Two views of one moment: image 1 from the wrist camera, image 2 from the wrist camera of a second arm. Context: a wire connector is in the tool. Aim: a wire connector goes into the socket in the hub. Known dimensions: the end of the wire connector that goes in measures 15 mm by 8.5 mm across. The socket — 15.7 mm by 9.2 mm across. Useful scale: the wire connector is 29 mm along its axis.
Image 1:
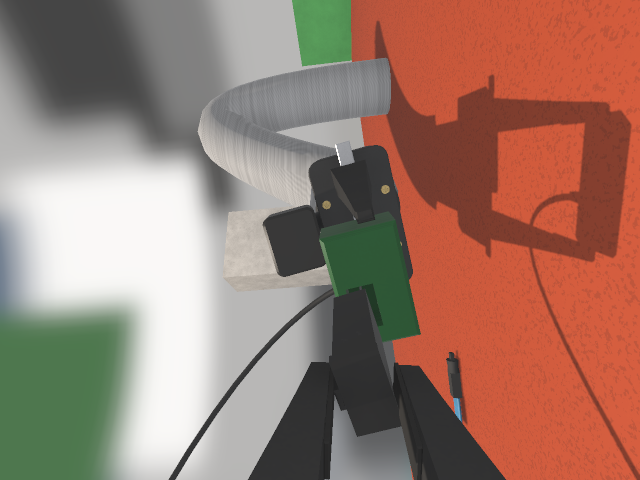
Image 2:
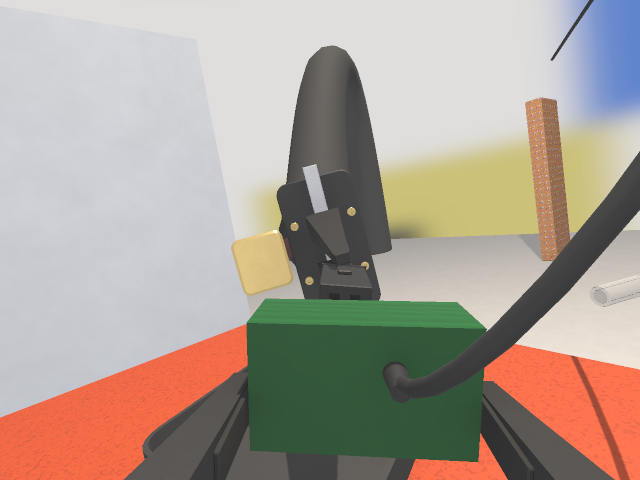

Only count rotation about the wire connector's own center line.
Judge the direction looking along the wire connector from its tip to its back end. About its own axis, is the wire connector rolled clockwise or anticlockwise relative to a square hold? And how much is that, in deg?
clockwise, 18°
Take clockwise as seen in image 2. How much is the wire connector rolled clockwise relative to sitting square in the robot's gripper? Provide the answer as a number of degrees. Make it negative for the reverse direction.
18
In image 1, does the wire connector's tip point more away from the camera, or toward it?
away
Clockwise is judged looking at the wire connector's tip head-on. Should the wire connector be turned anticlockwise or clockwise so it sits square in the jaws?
anticlockwise
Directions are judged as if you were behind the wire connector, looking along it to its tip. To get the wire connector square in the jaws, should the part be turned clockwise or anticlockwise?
clockwise
